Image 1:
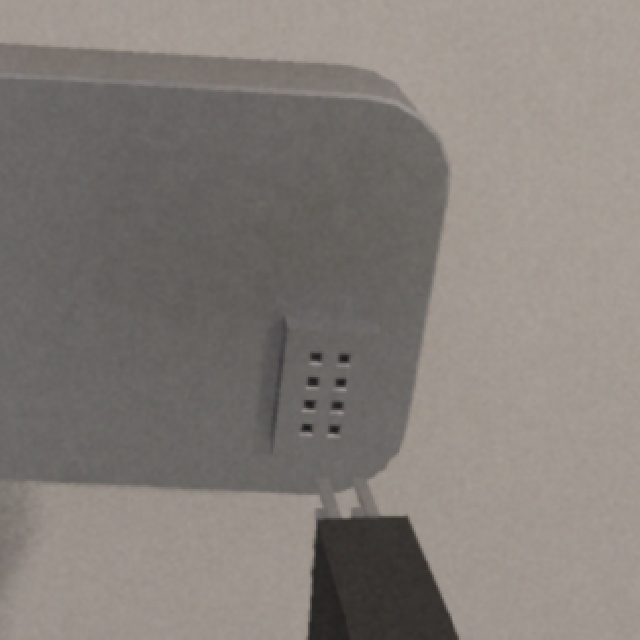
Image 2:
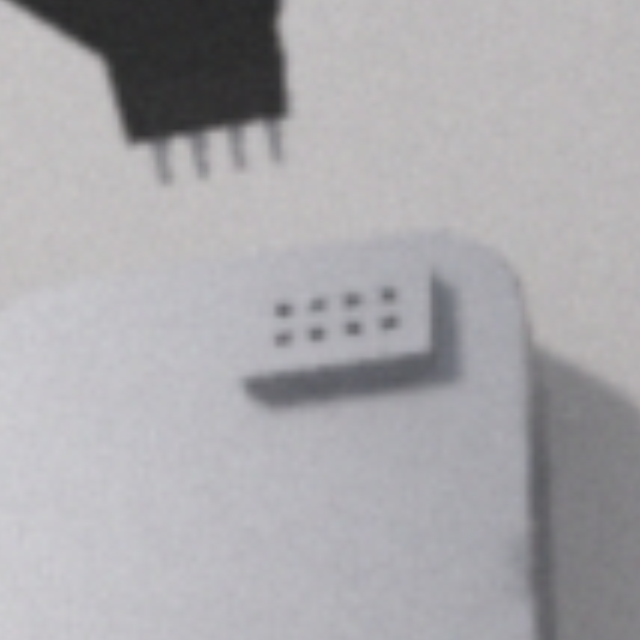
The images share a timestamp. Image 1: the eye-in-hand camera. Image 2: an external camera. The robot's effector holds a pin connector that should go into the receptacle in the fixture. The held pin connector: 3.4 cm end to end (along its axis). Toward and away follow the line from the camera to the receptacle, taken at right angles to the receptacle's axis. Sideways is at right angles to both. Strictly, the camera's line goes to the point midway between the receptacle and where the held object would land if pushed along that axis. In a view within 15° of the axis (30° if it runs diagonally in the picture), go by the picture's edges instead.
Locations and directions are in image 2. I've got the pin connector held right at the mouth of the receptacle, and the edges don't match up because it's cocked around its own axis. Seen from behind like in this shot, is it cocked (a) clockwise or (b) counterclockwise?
b

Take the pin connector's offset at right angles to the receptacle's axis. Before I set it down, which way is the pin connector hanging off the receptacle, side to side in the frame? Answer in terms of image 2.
Left

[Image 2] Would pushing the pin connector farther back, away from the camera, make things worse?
No

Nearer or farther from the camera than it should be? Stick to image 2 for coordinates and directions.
nearer

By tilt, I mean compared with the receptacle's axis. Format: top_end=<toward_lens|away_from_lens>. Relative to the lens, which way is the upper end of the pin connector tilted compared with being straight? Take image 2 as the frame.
top_end=away_from_lens

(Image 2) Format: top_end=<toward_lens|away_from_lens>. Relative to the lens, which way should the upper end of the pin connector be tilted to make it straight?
top_end=toward_lens

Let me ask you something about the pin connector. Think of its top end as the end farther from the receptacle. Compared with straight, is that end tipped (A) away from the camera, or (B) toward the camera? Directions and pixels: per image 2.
A
